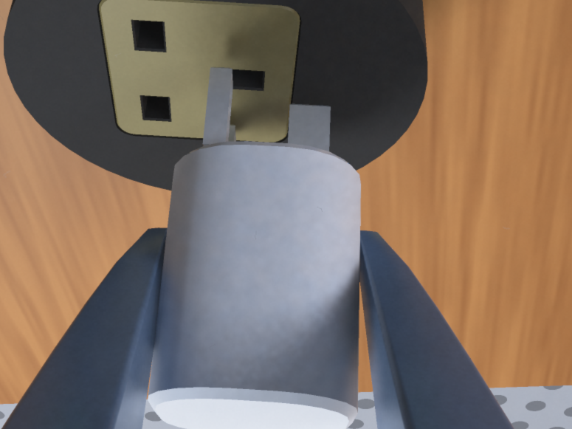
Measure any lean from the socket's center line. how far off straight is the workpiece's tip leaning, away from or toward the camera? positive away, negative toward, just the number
-8°

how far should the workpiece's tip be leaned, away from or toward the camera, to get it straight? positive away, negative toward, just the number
+8°

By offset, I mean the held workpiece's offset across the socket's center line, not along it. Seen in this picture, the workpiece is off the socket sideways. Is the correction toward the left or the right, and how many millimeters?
Toward the left, 14.5 mm

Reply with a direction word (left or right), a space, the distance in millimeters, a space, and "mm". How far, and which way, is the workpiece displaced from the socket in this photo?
right 14.5 mm

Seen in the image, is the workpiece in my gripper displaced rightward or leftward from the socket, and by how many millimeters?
Rightward, 14.5 mm

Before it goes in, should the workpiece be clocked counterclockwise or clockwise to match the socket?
clockwise

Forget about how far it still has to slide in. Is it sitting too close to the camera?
No

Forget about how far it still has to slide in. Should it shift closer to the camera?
Yes
